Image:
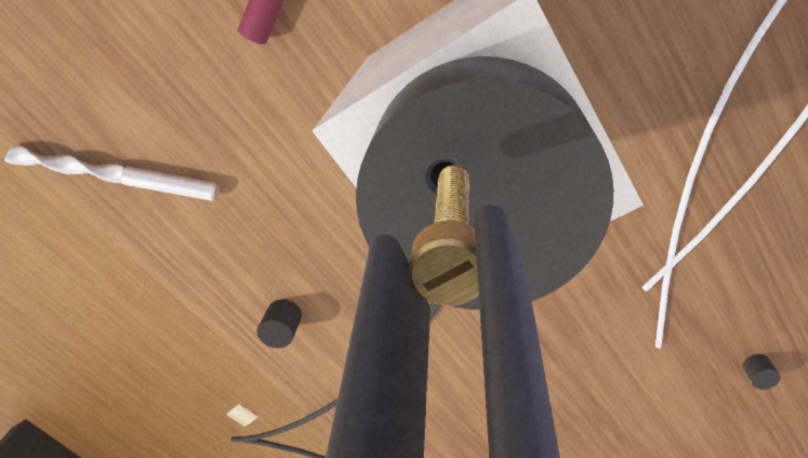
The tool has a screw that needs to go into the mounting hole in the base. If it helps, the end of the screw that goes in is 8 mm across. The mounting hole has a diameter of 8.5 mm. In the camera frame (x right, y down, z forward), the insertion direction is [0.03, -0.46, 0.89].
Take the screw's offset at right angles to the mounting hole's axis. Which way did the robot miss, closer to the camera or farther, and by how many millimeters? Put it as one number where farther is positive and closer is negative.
-4.4 mm
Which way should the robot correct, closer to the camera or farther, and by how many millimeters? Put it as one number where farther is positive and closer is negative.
+4.4 mm
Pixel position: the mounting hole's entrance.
[445, 177]
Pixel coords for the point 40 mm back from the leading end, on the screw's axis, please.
[448, 265]
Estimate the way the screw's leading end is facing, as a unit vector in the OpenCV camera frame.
[0.03, -0.46, 0.89]
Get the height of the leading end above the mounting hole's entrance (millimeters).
9.6 mm
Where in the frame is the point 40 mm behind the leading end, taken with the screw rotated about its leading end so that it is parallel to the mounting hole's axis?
[448, 265]
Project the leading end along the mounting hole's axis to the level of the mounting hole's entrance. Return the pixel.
[455, 164]
